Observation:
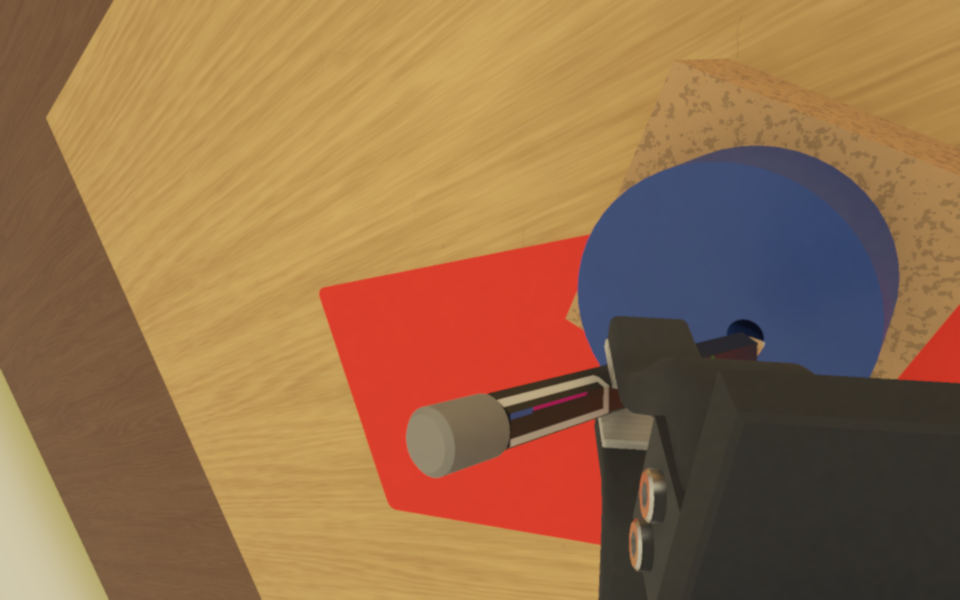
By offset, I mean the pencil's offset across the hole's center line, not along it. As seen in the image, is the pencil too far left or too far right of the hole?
Too far right
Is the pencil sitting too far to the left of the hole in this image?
No
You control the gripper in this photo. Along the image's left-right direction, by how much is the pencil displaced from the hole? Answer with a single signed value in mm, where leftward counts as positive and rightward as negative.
-8 mm
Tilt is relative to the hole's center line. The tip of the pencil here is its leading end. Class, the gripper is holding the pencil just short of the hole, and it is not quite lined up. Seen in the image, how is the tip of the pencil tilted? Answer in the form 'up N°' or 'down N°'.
down 12.8°
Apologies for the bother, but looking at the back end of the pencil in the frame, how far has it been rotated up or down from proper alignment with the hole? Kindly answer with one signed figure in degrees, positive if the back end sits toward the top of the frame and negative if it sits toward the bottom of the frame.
+12.8°
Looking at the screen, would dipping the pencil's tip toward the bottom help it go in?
No
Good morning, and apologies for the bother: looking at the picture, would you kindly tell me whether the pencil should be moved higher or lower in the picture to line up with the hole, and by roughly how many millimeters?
Lower, by 3 mm
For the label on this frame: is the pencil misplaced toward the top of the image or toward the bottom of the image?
Top
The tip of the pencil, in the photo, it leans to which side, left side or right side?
right
